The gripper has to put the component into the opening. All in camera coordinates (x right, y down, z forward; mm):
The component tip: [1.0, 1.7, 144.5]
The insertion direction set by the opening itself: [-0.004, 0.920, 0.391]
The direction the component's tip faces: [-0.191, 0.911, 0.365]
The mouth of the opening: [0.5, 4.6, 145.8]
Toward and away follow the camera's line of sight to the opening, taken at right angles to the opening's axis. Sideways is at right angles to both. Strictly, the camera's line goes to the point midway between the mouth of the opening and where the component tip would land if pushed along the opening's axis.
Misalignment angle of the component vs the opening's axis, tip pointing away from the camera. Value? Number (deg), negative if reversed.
-1

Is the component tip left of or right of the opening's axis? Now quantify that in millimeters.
0.5 mm right

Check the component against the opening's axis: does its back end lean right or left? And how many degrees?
11° right
